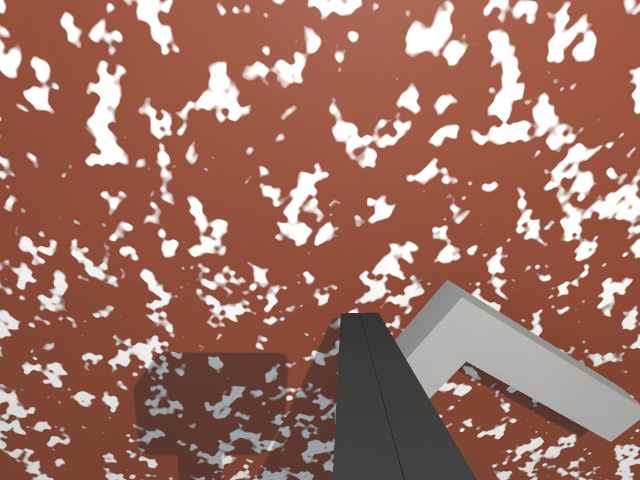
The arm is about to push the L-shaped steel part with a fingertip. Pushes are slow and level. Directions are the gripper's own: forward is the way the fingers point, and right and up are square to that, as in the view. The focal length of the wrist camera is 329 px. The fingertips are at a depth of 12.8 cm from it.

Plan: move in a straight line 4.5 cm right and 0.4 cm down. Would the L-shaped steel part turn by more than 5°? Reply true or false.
true

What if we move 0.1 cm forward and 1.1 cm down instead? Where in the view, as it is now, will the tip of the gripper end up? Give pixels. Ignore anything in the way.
[357, 342]

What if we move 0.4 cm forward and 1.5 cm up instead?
[358, 284]
